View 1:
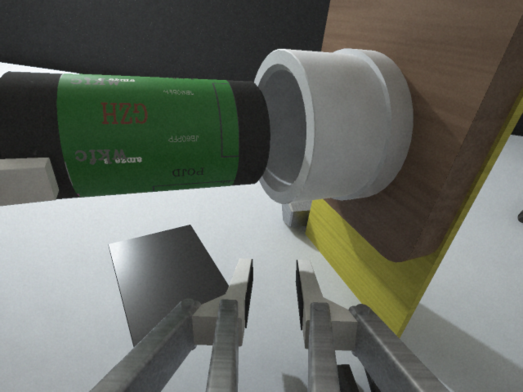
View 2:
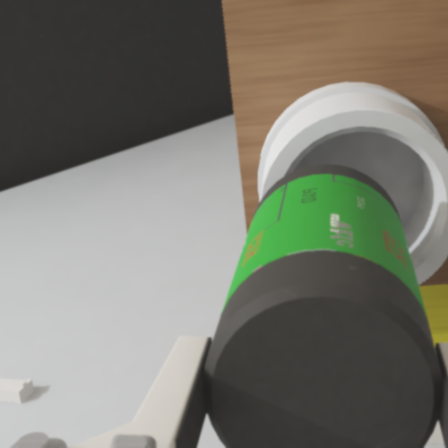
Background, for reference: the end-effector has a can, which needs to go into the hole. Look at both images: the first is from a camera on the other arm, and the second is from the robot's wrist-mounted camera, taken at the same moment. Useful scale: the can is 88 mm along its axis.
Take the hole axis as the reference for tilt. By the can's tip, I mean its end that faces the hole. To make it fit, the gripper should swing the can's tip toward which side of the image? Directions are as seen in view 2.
Left

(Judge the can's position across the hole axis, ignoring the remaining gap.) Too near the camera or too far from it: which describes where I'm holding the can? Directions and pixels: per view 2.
Too far from it.

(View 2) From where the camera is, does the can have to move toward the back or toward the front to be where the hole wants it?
front

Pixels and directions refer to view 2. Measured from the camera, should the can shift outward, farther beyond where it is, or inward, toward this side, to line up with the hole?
Inward

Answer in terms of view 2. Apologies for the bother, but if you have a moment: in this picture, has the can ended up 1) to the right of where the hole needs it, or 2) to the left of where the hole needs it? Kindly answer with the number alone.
2
